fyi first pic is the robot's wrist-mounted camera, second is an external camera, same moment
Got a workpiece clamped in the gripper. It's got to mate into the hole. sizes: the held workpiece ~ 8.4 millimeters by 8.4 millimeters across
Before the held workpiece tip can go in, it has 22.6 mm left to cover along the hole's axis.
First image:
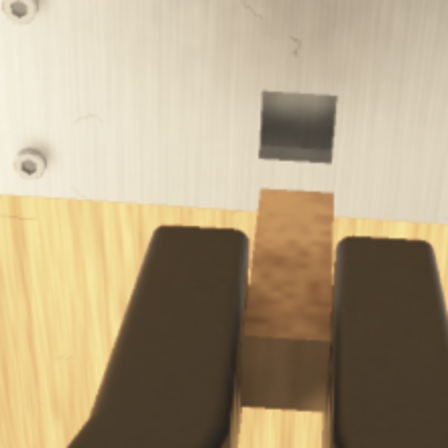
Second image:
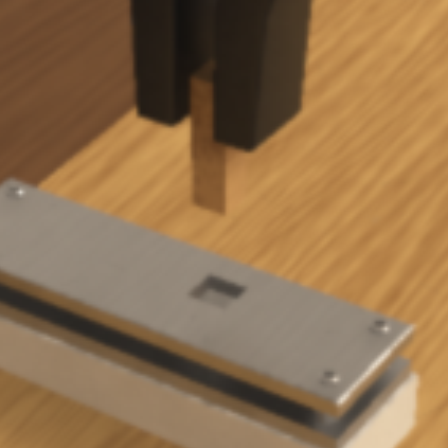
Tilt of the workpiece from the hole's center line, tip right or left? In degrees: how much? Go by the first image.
0°

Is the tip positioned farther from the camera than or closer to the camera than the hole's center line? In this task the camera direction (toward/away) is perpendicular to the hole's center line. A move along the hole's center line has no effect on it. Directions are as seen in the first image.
Farther

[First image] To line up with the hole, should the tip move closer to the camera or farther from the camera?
Closer

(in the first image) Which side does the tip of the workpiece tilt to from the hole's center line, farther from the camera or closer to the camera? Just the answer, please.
Farther

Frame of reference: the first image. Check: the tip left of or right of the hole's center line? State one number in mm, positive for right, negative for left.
0.4
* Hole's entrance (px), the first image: (297, 127)
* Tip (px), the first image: (295, 223)
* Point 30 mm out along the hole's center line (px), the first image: (289, 250)
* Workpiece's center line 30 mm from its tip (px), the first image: (285, 366)
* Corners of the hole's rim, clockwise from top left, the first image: (262, 90), (338, 95), (331, 163), (258, 159)
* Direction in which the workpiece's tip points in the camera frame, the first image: [0.06, -0.58, 0.81]
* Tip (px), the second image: (219, 200)
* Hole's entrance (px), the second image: (217, 291)
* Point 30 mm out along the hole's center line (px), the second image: (219, 173)
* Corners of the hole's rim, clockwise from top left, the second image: (186, 295), (210, 274), (248, 288), (224, 309)
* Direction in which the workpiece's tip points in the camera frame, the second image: [0.06, 0.88, 0.48]
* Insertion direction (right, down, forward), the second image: [0.03, 0.90, 0.44]
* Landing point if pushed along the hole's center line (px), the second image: (217, 289)
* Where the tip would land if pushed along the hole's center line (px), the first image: (300, 134)
